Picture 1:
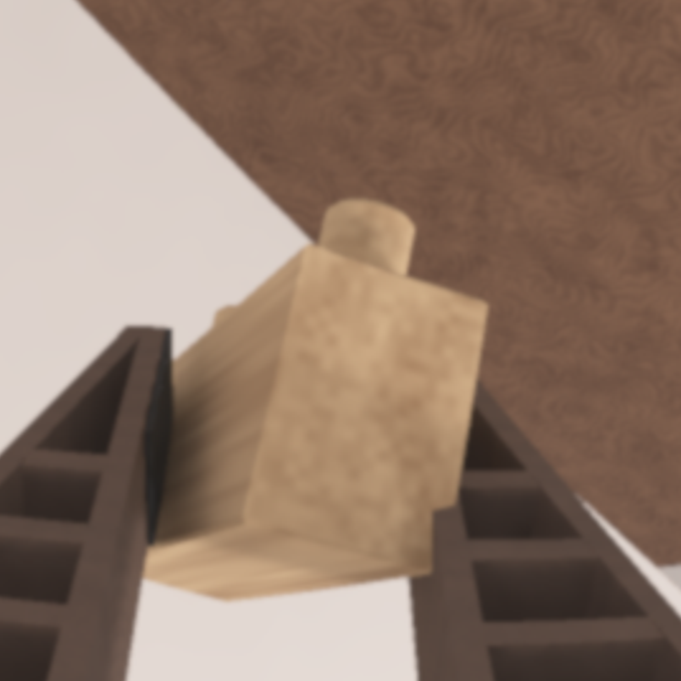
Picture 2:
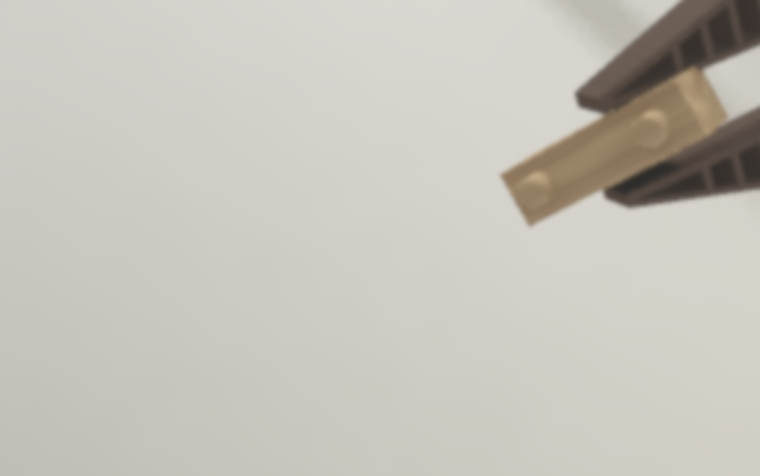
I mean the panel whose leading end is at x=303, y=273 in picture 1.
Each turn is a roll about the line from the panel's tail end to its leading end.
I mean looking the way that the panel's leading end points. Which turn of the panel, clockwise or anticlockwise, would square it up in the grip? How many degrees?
19° anticlockwise
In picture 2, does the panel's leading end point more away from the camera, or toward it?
Toward
